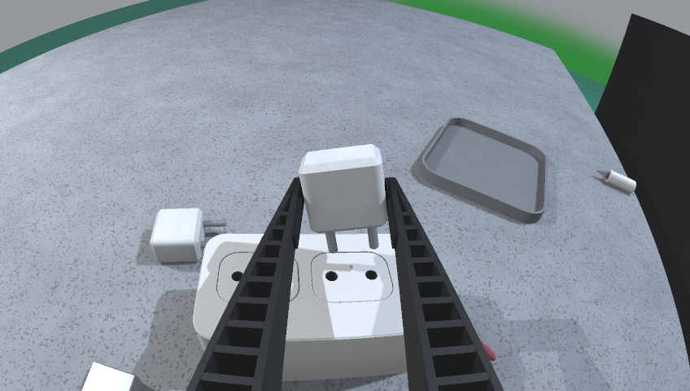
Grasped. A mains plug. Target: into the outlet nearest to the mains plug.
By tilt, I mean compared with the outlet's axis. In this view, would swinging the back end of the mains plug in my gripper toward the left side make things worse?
Yes
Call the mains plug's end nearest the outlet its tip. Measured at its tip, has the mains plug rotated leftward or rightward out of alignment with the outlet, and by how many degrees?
Rightward, 16°
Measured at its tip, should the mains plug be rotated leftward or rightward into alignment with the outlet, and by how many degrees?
Leftward, 16°
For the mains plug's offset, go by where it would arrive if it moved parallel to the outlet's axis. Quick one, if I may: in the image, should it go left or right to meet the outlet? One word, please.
right
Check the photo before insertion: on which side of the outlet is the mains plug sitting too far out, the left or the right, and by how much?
The left, 1.5 mm
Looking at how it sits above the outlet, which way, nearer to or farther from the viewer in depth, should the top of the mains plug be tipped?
Toward the viewer
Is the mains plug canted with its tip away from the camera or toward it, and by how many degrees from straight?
Tip toward the camera, 9°
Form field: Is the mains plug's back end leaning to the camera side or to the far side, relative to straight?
The back end leans 9° to the far side.
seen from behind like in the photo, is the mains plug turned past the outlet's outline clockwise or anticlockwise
clockwise
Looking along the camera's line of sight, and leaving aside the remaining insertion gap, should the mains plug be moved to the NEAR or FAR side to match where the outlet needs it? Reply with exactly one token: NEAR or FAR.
NEAR
